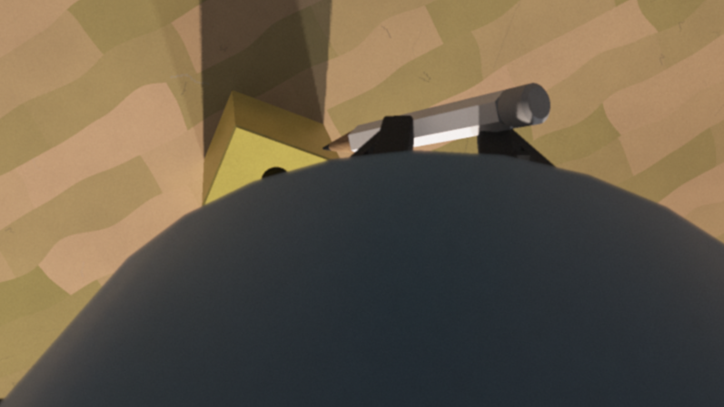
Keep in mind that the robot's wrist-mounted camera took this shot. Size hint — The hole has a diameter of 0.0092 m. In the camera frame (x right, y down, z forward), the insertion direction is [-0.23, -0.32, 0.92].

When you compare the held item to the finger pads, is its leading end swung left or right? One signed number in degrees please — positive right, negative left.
-41
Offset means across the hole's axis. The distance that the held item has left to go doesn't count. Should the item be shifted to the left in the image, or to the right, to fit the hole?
It should be shifted to the left.
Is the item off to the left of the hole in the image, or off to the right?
It's off to the right.
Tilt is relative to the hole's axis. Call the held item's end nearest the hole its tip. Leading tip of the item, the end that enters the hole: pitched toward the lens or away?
Away
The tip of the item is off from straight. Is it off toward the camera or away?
away
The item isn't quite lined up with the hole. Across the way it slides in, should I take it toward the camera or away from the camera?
away
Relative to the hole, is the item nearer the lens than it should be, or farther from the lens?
Nearer
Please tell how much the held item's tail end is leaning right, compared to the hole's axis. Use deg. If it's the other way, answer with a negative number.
29
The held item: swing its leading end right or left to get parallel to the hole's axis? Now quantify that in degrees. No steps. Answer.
Right, 29°
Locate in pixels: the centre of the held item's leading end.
[323, 148]
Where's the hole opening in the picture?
[275, 180]
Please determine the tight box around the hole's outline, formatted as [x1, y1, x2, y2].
[260, 166, 291, 194]
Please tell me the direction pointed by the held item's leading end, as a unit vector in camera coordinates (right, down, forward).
[-0.59, 0.10, 0.80]
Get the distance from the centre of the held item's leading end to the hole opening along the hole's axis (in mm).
1.6 mm
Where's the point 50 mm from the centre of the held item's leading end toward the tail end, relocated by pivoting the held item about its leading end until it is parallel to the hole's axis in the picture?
[351, 213]
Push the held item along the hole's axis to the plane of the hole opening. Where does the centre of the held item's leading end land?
[323, 146]
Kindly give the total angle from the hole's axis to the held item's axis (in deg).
33°
